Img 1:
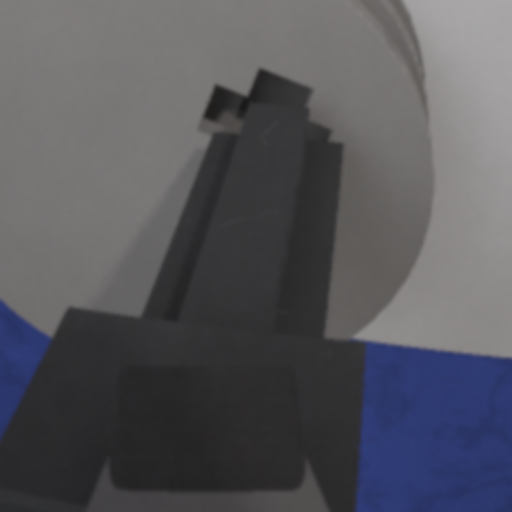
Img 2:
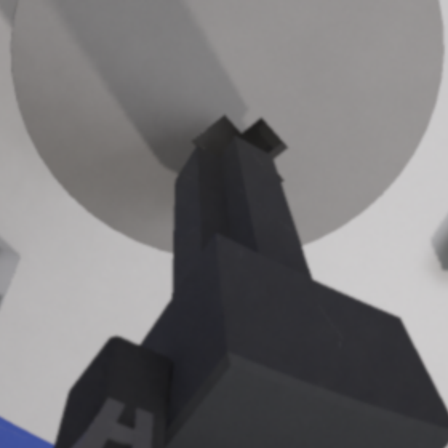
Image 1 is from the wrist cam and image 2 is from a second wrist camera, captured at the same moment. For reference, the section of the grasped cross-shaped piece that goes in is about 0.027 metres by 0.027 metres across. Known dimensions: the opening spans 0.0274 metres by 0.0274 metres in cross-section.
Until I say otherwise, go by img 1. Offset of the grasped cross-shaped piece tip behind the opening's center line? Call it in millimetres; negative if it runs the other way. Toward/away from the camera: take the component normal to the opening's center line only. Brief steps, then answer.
Img 1: tip at [277, 162], opening at [264, 130]
Img 2: tip at [228, 185], opening at [238, 161]
Let g be the gap along the axis, d the offset away from img 1's camera, and s the offset to the right in img 1
s ≈ 4.4 mm
In img 1 it looks 5.8 mm out along the axis: 0.48 g + 0.88 d - 0.02 s = 5.8
In img 2 it looks 6.0 mm out along the axis: 0.39 g - 0.72 d + 0.57 s = 6.0
Solving: g = 10.6 mm, d = 0.9 mm
Answer: 0.9
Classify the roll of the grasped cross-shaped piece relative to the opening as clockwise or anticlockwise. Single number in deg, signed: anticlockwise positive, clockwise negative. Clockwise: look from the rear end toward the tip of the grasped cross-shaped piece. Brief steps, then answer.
Across its tip, its midline runs from [213, 157] to [341, 168]
Matched to the opening, that would run from [216, 139] to [336, 185]
So it's rolled about 19° anticlockwise
Answer: 19
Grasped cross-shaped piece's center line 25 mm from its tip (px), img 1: [261, 229]
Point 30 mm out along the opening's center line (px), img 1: [244, 203]
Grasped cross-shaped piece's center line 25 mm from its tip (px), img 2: [234, 227]
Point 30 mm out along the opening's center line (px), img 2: [247, 206]
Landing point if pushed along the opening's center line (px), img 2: [226, 170]
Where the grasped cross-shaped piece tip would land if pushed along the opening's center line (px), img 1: [282, 138]
